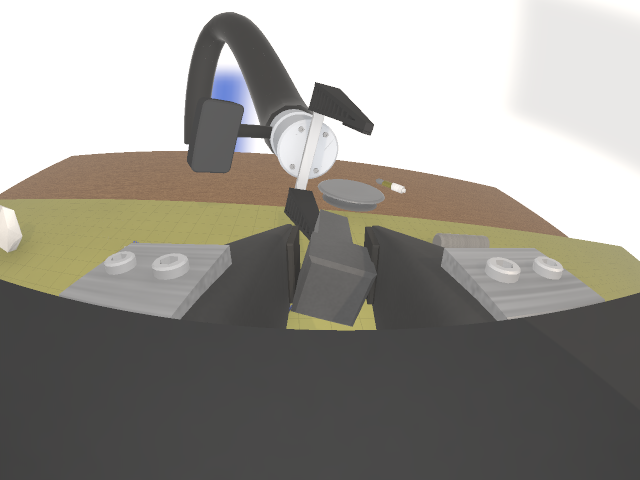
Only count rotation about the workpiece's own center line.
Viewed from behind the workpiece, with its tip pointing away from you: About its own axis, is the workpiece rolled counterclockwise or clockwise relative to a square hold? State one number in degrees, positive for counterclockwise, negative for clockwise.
-17
